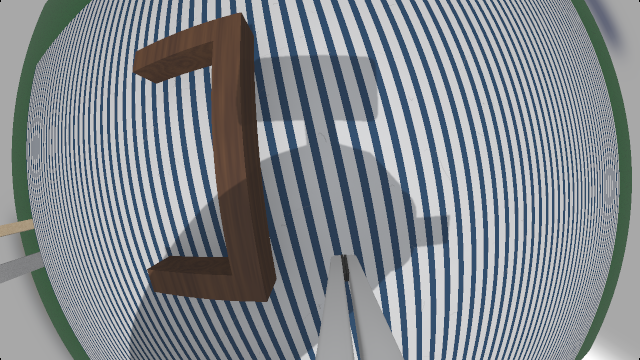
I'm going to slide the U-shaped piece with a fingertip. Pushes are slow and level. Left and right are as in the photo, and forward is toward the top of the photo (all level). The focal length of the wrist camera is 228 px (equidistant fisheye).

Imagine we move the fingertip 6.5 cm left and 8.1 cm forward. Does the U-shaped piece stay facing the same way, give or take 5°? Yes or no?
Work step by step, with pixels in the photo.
The push goes from (343, 258) to (224, 110).
In the photo, it goes mostly up.
The center of mass is at (209, 156).
The push's line passes right of the center of mass.
Pushing up, right of the center of mass, turns it counterclockwise.
Answer: No

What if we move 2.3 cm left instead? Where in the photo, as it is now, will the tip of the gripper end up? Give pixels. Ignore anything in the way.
(300, 258)

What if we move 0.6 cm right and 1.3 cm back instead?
(353, 278)

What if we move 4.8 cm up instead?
(354, 309)

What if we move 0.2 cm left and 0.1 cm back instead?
(339, 259)
